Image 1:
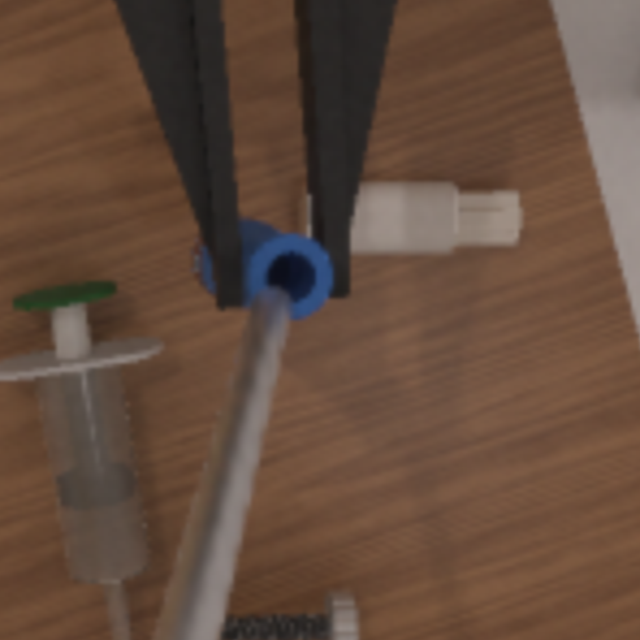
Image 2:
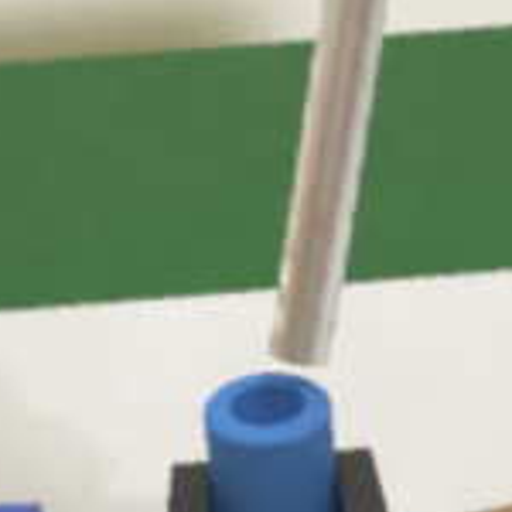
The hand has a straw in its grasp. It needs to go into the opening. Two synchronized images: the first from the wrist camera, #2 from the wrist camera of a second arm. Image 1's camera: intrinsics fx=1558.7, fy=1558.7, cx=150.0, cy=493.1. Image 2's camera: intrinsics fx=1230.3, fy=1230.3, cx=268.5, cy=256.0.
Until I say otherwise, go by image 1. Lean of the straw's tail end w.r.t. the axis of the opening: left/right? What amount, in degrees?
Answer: left, 11.5 degrees
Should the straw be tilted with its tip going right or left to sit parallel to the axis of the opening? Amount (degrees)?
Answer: left, 11.5 degrees
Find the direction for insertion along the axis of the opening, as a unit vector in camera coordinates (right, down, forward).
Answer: [-0.04, -0.17, 0.98]
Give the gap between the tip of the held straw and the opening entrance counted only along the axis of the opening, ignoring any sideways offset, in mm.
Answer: 2.7 mm
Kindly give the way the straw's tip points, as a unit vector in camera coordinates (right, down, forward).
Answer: [0.16, -0.45, 0.88]
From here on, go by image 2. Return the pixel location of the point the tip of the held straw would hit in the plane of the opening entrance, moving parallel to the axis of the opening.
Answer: [300, 380]
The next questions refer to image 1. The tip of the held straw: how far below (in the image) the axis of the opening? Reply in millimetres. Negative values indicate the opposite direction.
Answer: 4.3
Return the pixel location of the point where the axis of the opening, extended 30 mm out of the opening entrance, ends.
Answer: [321, 285]
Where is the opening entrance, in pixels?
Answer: [291, 277]
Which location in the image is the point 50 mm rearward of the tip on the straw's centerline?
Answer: [236, 446]
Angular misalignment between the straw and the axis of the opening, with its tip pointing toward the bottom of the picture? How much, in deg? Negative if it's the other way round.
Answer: -16.8
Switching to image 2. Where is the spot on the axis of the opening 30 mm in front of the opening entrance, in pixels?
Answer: [243, 122]
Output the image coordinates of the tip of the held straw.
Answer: [298, 357]
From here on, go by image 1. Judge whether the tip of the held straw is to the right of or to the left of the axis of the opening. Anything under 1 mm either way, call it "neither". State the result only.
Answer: left
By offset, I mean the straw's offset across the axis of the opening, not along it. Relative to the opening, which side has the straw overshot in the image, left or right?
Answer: Left
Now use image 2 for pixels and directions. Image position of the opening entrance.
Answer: [267, 404]
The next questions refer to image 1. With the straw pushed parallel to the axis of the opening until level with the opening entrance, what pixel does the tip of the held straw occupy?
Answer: [269, 305]
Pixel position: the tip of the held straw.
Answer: [271, 306]
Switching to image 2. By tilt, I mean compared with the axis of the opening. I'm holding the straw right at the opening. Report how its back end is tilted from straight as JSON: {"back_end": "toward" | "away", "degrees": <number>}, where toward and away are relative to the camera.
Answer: {"back_end": "away", "degrees": 16.1}
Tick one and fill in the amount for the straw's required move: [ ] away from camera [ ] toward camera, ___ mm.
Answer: Toward camera, 4.0 mm
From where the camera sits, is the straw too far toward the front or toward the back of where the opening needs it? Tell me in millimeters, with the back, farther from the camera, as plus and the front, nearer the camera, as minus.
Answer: +4.0 mm
